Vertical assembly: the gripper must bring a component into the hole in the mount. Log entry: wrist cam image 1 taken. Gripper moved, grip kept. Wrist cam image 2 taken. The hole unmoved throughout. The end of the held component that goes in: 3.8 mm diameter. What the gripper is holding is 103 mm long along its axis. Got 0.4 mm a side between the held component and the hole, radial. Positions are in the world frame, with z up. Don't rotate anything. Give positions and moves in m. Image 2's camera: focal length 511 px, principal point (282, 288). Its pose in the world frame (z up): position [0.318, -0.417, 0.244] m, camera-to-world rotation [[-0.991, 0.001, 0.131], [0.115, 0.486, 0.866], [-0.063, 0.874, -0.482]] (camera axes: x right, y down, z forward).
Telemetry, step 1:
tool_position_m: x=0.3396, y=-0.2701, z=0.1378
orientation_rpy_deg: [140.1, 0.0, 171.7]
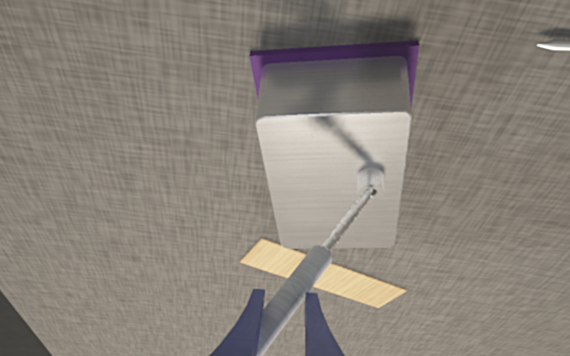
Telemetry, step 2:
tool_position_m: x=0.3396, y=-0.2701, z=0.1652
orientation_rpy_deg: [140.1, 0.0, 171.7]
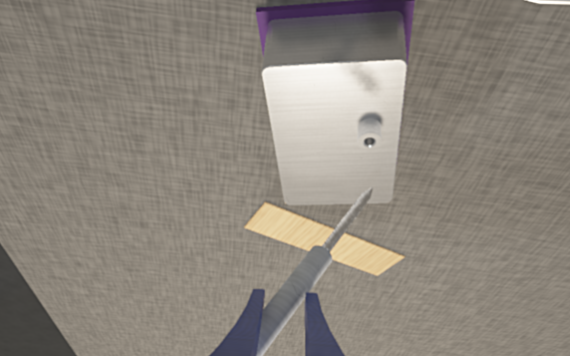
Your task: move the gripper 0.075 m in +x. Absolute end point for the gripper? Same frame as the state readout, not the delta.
x=0.4146, y=-0.2701, z=0.1652
